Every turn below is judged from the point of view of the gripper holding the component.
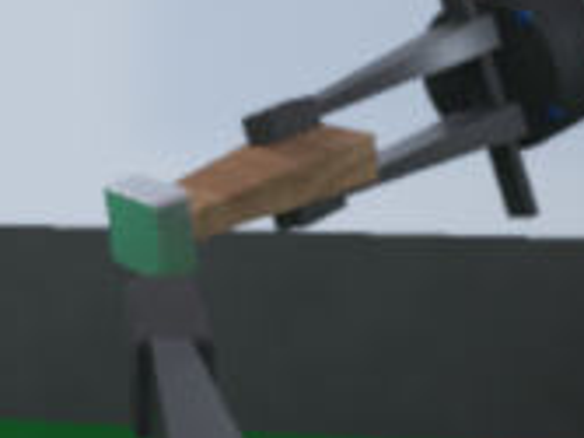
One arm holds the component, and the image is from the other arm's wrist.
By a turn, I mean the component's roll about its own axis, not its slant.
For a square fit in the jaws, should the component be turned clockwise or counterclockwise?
Clockwise
